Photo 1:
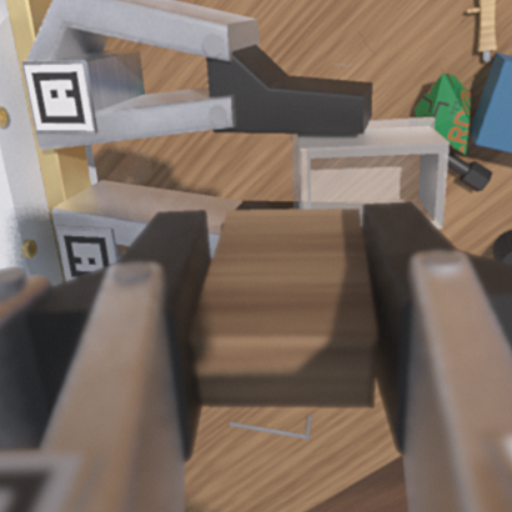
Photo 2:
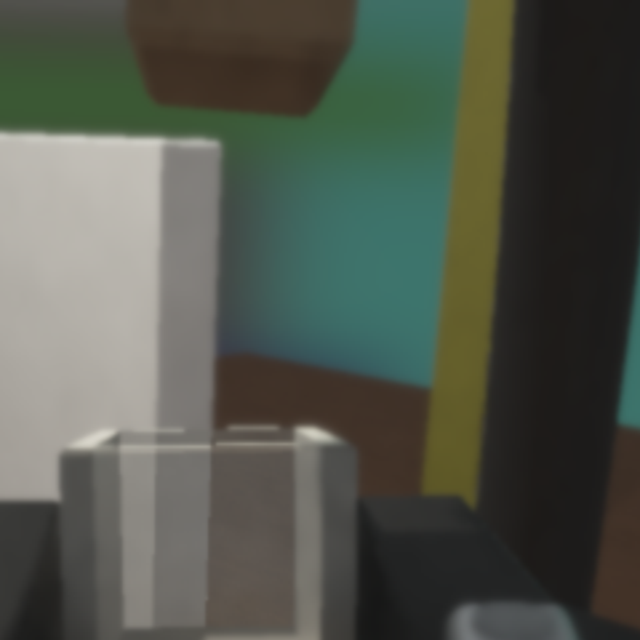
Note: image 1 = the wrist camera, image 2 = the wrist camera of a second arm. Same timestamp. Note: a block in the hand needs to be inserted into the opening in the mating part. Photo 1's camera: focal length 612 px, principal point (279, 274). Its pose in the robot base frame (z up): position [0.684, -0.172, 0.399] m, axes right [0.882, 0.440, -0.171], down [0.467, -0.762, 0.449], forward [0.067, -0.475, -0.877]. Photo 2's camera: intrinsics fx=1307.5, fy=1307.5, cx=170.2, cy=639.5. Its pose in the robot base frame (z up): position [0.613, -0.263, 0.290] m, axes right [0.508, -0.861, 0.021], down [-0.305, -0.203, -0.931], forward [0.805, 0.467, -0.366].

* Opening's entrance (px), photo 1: (373, 190)
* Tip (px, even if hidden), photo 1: (294, 236)
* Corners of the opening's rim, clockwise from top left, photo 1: (310, 158), (439, 153), (434, 221), (311, 225)
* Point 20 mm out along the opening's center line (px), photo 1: (388, 220)
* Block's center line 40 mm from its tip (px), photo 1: (284, 367)
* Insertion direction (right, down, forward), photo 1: [0.00, -0.41, 0.91]
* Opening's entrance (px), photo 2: (207, 436)
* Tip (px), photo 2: (233, 86)
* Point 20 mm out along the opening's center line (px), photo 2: (204, 170)
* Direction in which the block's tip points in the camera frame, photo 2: [-0.08, 0.96, 0.26]
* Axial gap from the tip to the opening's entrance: 22.1 mm
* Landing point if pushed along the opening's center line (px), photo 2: (235, 447)
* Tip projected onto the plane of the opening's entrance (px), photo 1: (291, 201)
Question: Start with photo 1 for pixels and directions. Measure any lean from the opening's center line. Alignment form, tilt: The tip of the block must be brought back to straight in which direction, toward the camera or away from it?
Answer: The tip must be brought back 5° away from the camera.
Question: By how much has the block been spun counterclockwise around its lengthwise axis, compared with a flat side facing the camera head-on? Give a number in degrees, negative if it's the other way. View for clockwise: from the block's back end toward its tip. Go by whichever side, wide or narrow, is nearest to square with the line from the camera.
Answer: +6
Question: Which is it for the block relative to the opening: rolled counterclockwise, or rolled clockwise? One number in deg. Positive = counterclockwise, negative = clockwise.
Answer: 0
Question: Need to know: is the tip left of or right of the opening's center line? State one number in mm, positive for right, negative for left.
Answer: -18.4
